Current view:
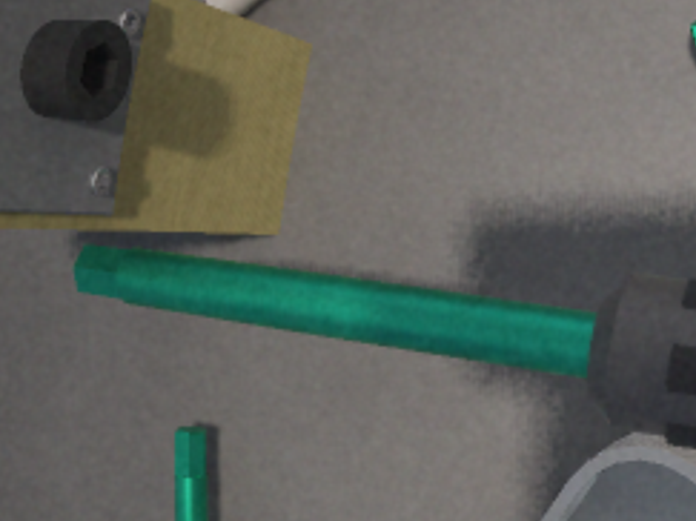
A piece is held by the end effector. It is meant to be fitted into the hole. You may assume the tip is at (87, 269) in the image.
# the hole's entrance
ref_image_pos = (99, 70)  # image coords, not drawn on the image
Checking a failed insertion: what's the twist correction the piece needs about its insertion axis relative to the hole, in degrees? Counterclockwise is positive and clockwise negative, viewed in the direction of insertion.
-23°

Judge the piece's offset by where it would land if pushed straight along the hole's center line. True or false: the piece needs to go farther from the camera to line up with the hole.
False

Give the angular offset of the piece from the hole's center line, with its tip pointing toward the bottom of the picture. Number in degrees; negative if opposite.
1

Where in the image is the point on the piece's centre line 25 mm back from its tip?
(209, 287)

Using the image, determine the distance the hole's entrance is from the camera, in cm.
15.7 cm

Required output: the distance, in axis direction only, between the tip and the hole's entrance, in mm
0.3

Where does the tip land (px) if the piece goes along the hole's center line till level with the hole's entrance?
(86, 268)

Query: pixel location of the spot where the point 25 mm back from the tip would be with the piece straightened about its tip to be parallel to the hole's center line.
(207, 292)
